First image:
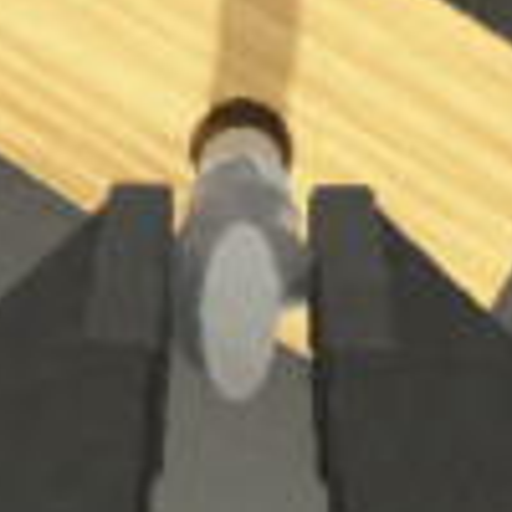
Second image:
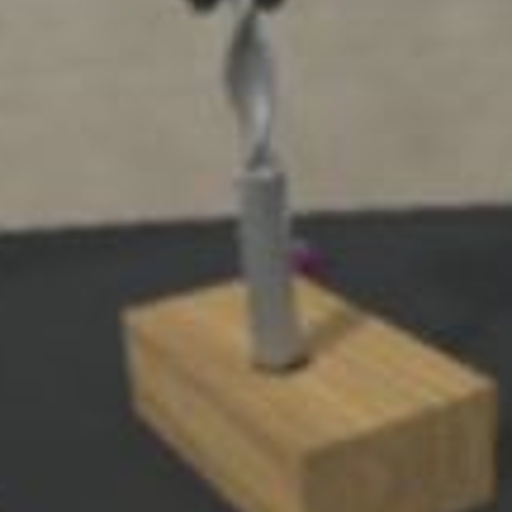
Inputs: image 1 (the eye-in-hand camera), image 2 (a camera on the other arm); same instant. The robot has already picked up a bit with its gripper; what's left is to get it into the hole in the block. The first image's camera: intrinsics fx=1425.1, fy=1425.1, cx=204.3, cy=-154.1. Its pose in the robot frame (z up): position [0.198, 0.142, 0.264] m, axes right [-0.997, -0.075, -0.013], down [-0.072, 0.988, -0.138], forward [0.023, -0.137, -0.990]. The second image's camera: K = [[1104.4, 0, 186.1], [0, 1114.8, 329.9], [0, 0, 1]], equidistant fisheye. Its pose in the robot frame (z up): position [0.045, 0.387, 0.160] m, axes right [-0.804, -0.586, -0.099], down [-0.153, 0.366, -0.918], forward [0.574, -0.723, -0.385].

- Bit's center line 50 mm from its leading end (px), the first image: (240, 205)
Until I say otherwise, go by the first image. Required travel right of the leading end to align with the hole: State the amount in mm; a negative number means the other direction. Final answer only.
0.1
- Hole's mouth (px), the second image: (281, 362)
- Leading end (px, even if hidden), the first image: (241, 168)
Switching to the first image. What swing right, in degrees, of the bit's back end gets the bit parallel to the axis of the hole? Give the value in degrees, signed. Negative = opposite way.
1
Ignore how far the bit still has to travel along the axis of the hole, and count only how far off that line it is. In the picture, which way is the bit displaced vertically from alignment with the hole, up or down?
Down
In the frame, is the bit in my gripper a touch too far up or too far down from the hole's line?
down
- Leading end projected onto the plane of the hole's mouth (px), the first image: (241, 167)
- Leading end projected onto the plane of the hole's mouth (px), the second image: (277, 366)
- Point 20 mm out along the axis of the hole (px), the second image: (276, 293)
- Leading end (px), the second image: (276, 360)
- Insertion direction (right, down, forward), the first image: [0.01, 0.14, 0.99]
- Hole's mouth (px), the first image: (241, 150)
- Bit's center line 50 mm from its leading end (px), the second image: (260, 179)
